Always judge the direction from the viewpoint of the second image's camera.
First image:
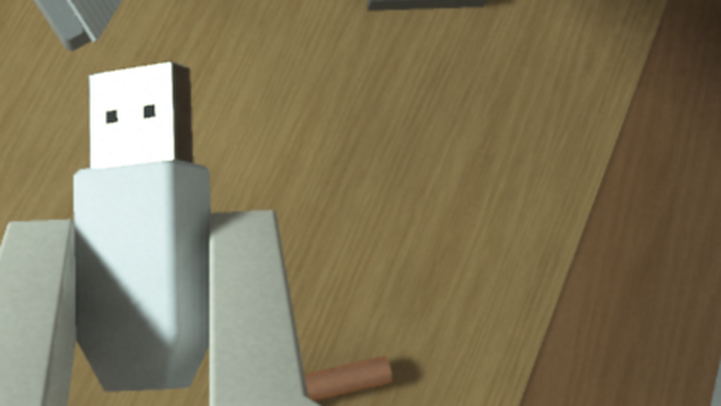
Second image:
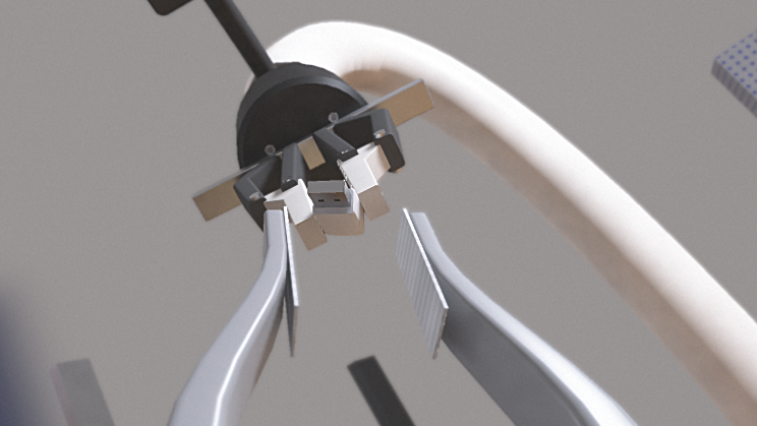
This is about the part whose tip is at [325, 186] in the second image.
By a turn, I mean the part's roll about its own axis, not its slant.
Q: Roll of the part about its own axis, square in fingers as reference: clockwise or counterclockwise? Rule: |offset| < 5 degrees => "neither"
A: clockwise

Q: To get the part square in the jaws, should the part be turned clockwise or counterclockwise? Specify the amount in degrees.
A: counterclockwise, 27 degrees
